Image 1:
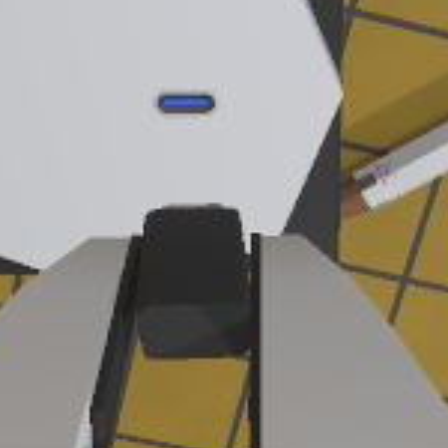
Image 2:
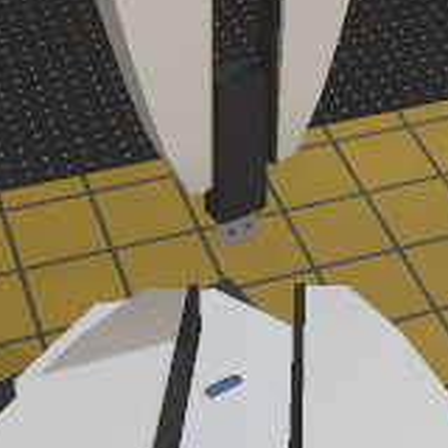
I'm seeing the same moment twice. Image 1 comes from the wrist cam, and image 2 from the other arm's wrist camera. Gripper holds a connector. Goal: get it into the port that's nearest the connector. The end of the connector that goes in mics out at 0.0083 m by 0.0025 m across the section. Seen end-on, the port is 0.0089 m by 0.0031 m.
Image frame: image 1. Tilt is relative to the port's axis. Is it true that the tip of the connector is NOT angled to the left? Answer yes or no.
no
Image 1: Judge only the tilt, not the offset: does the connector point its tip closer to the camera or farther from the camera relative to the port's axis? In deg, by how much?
farther, 6.3 deg
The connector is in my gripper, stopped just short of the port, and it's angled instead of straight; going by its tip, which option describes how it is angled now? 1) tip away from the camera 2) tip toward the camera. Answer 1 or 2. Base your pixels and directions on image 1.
1
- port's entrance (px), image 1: (185, 103)
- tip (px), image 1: (192, 213)
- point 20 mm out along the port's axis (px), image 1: (177, 149)
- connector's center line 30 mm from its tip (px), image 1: (194, 306)
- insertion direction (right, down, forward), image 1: [-0.01, -0.41, 0.91]
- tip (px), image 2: (236, 239)
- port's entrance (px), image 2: (223, 385)
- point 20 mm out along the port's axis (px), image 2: (222, 321)
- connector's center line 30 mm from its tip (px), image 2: (234, 101)
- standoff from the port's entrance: 41.1 mm
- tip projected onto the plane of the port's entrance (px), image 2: (237, 381)
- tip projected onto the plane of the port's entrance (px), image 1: (206, 106)
